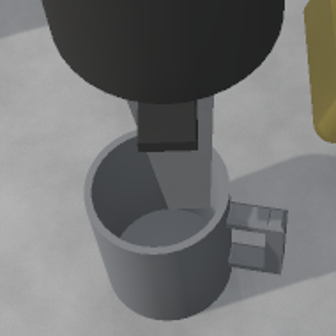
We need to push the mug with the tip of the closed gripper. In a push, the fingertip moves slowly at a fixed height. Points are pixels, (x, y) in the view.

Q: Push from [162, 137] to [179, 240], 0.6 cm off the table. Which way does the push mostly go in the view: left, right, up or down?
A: down

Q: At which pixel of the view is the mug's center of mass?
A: [177, 234]

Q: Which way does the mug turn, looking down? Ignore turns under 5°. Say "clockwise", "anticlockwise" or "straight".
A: straight
